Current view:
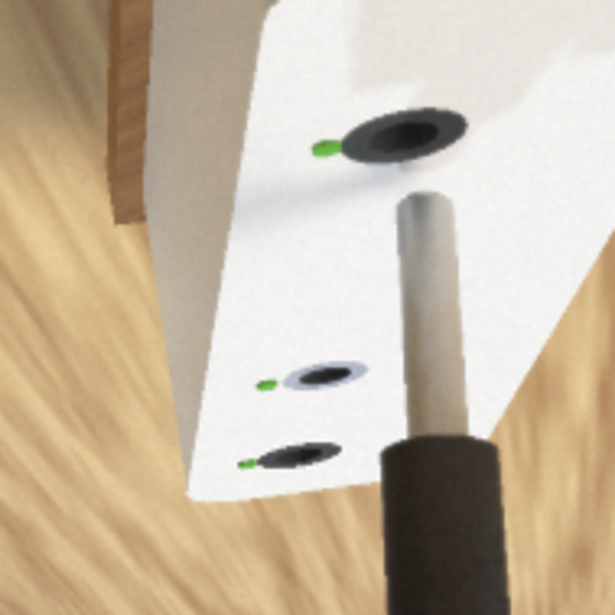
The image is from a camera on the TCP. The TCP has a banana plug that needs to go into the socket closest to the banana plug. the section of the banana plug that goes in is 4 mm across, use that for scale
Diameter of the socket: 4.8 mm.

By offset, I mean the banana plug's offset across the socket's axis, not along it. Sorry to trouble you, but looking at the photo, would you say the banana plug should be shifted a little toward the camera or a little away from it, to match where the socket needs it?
toward

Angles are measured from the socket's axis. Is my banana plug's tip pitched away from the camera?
Yes.

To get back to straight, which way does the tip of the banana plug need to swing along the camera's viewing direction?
Toward the camera

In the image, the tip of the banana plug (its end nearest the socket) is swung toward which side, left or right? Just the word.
right

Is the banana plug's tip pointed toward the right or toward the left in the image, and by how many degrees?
Toward the right, 8°
